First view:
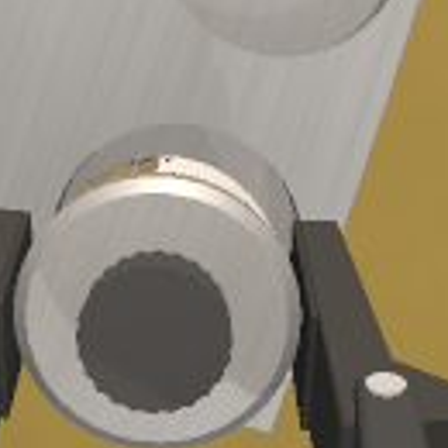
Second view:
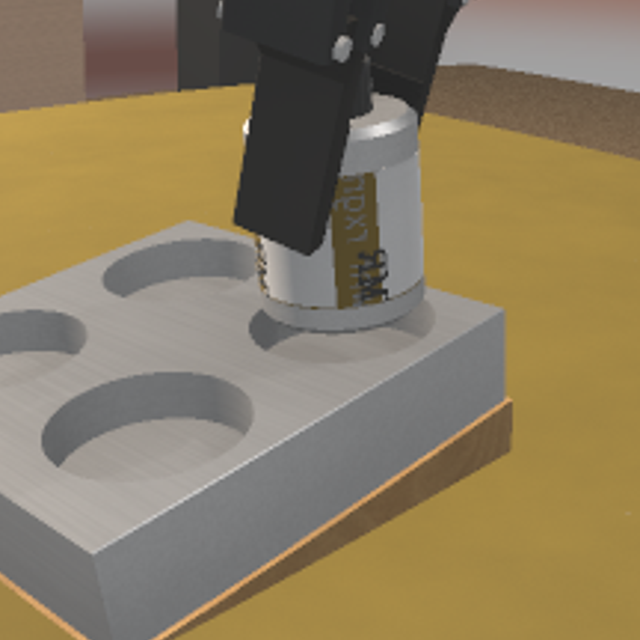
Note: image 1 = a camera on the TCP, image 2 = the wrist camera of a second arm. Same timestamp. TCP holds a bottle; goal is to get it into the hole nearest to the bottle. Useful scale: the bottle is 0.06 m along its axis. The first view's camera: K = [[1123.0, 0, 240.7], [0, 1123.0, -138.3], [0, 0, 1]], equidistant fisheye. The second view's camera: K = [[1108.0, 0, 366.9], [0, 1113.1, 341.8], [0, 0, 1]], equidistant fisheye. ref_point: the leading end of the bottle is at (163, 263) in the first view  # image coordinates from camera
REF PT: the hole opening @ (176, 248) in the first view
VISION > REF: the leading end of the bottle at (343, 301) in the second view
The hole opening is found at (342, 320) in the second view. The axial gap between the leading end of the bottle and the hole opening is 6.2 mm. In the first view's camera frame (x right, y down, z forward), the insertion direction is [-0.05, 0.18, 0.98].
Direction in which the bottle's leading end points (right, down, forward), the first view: [-0.05, 0.19, 0.98]
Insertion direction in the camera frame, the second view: [0.06, 0.90, 0.44]
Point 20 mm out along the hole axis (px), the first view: (175, 266)
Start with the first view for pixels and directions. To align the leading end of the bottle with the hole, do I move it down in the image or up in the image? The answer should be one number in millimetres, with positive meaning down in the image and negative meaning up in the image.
-1.8
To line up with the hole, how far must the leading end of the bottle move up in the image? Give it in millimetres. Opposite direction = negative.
1.8
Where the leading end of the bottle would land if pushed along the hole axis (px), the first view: (164, 257)
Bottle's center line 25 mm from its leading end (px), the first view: (160, 289)
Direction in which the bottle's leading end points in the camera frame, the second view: [0.06, 0.90, 0.44]
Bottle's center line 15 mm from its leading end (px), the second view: (339, 244)
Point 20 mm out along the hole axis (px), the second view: (336, 244)
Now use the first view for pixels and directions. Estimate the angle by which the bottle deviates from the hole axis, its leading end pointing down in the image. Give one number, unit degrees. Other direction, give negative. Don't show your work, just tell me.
0
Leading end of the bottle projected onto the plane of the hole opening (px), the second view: (344, 324)
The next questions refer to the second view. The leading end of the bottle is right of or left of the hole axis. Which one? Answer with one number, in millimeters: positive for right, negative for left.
0.6
